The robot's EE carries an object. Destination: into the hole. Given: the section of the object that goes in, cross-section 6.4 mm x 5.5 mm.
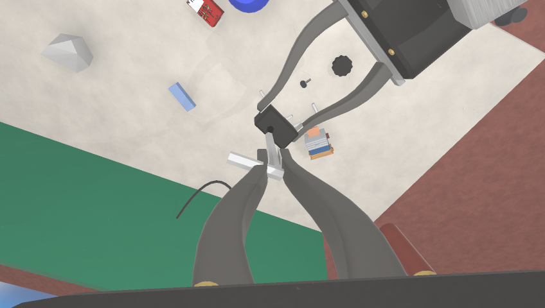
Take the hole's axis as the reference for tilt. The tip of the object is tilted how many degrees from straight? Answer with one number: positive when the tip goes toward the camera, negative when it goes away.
-2.0°
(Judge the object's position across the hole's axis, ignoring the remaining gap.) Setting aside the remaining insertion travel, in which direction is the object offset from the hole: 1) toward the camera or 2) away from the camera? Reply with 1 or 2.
2
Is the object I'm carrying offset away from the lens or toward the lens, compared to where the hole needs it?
It's offset away from the lens.
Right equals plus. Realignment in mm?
3 mm
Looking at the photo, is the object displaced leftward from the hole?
Yes
